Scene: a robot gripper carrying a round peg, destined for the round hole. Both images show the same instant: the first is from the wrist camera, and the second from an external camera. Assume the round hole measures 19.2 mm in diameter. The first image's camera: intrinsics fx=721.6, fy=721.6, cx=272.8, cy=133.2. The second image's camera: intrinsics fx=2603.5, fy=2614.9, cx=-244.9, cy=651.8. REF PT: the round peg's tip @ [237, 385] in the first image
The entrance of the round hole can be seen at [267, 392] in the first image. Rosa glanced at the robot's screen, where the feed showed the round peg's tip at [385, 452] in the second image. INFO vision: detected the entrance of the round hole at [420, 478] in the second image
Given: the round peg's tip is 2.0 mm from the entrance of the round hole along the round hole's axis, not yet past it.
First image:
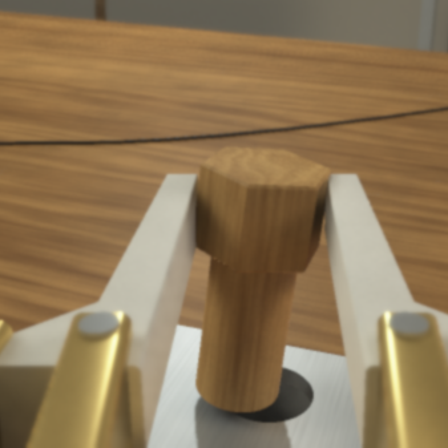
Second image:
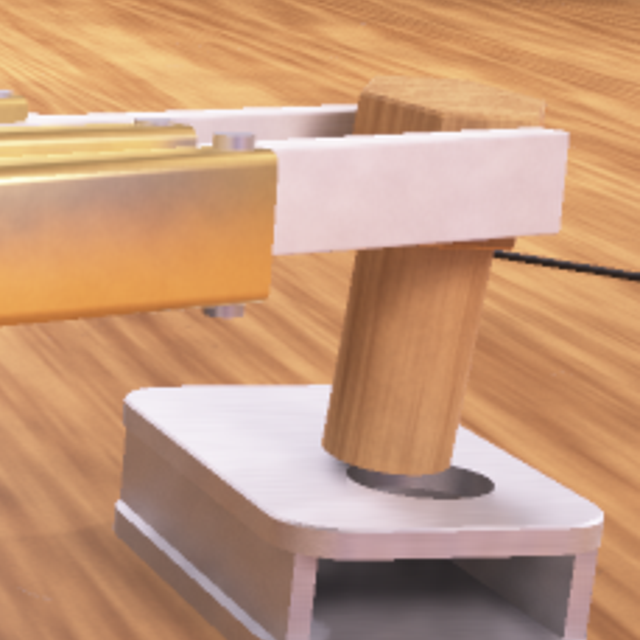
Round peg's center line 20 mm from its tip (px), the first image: [249, 297]
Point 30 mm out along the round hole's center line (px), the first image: [273, 258]
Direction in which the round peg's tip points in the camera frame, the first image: [-0.13, 0.96, 0.26]
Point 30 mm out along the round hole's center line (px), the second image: [448, 250]
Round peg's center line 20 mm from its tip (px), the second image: [413, 306]
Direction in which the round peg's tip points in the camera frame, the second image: [-0.09, 0.91, 0.40]
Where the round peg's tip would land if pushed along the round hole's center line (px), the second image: [383, 467]
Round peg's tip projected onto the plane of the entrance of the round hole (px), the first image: [236, 394]

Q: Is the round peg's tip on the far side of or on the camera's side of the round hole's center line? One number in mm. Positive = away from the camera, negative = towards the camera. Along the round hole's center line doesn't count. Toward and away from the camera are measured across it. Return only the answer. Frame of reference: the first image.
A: -1.0

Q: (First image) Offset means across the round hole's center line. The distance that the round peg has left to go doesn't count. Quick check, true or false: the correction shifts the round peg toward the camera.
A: False

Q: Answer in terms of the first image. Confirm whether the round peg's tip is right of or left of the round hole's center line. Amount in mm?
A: 6.2 mm left

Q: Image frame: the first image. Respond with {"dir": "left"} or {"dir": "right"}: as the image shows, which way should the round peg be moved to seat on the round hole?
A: {"dir": "right"}

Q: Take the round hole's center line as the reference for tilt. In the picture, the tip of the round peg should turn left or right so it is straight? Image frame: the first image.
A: right

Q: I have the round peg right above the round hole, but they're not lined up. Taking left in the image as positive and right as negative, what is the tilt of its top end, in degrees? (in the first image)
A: -5°
